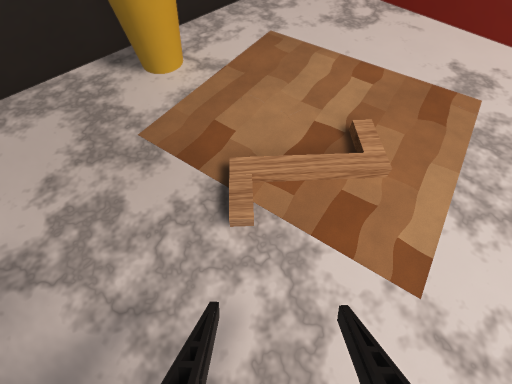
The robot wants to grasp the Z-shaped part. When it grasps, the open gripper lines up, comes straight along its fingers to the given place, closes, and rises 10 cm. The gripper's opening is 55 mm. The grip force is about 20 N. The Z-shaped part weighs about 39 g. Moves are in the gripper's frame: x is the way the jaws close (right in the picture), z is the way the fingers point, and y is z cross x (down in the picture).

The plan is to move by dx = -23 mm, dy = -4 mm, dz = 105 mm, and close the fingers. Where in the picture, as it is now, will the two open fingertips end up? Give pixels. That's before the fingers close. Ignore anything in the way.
(211, 214) and (276, 216)

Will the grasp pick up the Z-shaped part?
Yes.

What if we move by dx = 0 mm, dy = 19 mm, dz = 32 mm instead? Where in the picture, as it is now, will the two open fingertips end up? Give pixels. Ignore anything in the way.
(228, 296) and (319, 299)

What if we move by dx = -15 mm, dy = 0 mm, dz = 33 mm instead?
(202, 267) and (296, 270)
